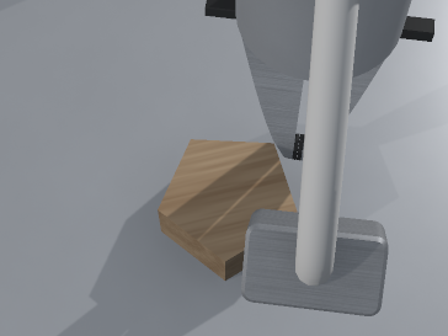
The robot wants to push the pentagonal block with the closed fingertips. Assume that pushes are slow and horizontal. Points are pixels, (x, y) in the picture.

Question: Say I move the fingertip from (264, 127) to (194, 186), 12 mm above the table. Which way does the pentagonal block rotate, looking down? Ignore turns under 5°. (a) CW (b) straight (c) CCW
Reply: c
